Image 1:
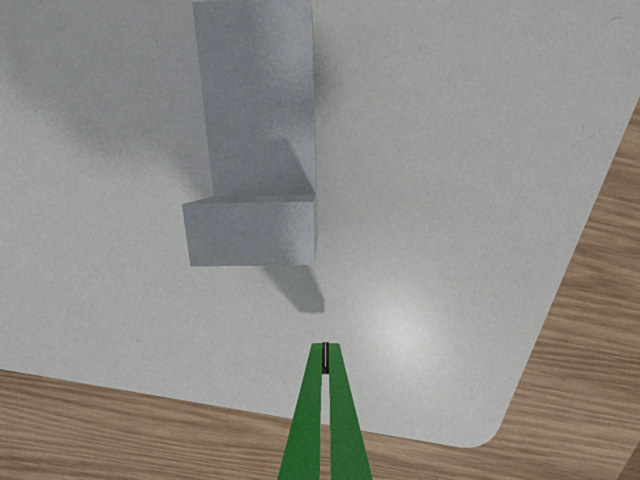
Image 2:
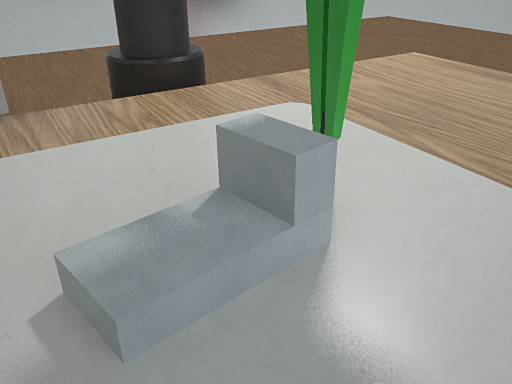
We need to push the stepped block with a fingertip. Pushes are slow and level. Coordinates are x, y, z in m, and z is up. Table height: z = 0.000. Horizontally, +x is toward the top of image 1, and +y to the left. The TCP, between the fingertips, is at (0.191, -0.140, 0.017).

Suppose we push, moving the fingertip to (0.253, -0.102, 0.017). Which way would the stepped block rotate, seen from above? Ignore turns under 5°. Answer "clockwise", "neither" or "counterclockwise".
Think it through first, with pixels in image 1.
The push goes from (325, 347) to (235, 217).
In image 1, it goes mostly up.
The center of mass is at (263, 160).
The push's line passes left of the center of mass.
Pushing up, left of the center of mass, turns it clockwise.
Answer: clockwise

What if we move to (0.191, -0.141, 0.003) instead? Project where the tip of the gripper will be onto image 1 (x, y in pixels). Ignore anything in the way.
(328, 330)

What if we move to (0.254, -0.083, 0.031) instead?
(172, 218)
